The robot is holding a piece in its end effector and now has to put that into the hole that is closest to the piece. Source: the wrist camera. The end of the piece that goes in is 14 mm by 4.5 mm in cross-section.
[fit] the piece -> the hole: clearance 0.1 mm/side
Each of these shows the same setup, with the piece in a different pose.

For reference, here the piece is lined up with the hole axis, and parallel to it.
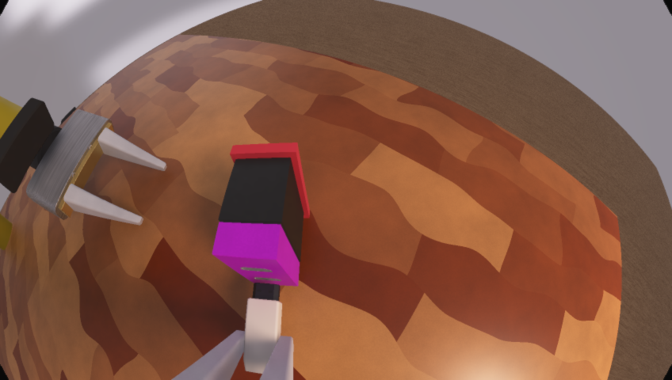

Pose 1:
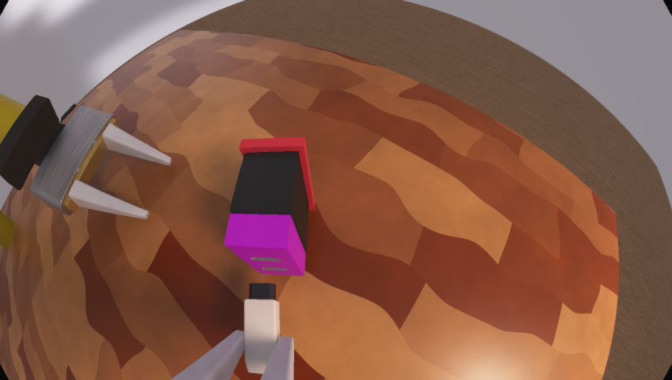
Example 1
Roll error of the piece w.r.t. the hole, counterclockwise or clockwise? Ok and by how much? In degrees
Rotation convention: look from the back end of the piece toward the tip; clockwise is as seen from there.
0.0°

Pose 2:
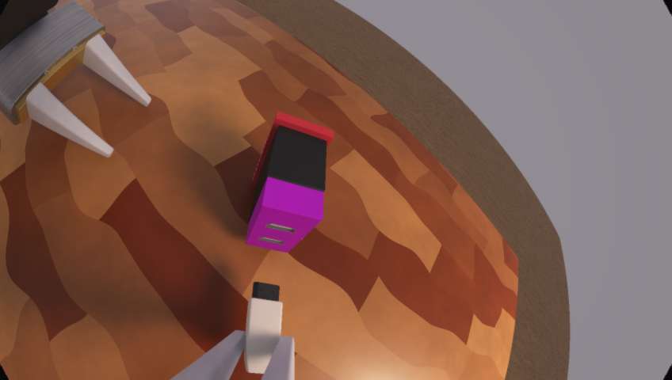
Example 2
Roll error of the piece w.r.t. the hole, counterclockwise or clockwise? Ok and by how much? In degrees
0.0°
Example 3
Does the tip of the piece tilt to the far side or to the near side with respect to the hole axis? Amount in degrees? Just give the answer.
0.0°
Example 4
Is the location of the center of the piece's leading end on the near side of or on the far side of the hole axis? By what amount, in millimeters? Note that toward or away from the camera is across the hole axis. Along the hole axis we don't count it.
far side, 0.1 mm

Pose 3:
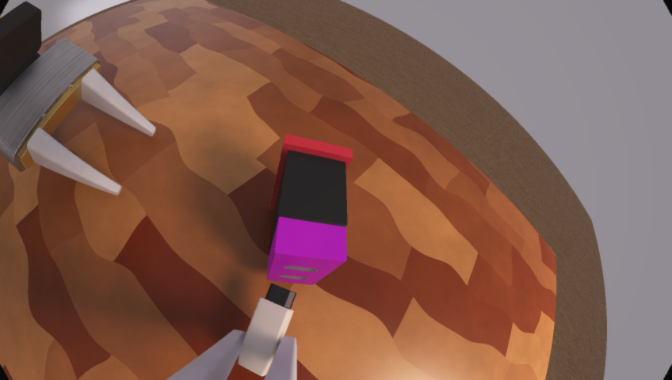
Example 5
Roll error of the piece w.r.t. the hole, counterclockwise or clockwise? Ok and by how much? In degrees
counterclockwise, 24.7°
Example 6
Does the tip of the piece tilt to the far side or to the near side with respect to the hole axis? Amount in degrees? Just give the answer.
near side, 8.7°

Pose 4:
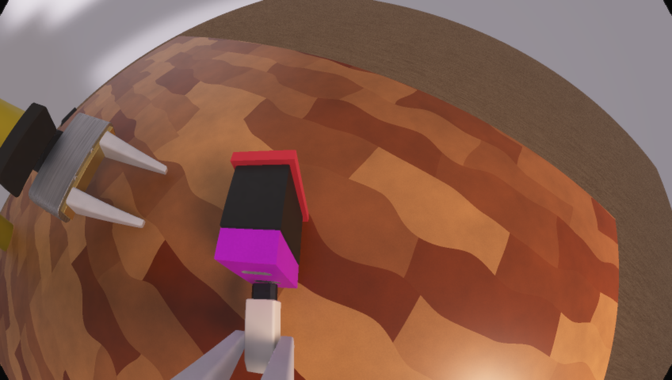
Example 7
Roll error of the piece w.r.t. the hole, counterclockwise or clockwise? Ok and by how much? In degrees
counterclockwise, 10.8°
